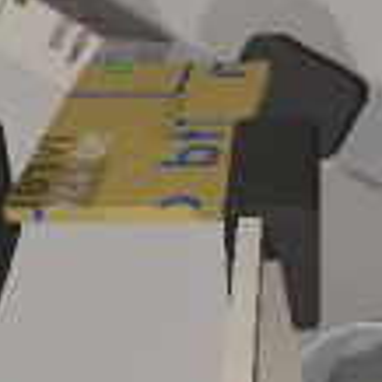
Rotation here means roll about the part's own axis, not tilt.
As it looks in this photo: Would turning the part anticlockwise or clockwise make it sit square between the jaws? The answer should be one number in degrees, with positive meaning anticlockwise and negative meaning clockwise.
-4
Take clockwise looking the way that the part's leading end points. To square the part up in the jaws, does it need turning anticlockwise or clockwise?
Clockwise
